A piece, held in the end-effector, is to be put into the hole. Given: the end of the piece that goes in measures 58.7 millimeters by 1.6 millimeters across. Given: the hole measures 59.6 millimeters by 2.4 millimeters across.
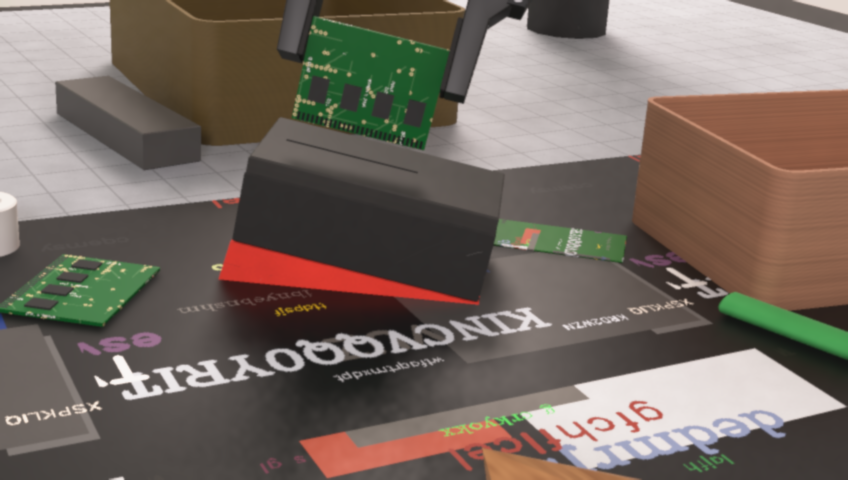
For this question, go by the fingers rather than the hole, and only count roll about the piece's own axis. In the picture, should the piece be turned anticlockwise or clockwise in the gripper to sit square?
clockwise
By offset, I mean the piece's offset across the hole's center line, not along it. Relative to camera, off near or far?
Near
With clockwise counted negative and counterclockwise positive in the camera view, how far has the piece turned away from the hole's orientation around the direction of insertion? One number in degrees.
+4°
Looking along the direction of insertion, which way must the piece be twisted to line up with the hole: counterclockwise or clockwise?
clockwise
